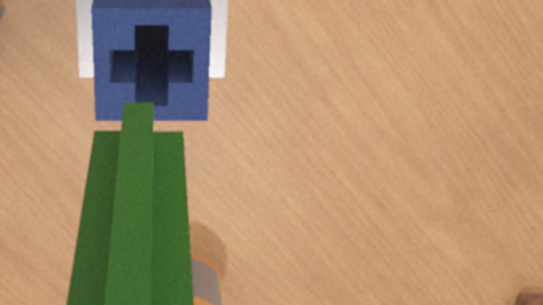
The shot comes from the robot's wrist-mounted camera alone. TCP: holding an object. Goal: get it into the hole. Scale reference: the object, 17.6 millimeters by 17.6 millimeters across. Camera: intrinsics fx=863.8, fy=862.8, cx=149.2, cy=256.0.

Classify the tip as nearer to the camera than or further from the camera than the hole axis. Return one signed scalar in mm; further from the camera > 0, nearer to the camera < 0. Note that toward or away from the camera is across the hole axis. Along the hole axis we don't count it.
2.3

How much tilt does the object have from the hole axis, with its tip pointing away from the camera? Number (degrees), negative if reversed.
0

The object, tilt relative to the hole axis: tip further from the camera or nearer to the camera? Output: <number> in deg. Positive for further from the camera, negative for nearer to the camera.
0
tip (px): (138, 144)
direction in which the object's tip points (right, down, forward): [0.01, -0.52, 0.85]
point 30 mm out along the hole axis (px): (151, 116)
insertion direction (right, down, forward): [0.00, -0.53, 0.85]
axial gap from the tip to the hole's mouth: 39.0 mm
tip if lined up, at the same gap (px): (151, 134)
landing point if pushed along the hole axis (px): (141, 75)
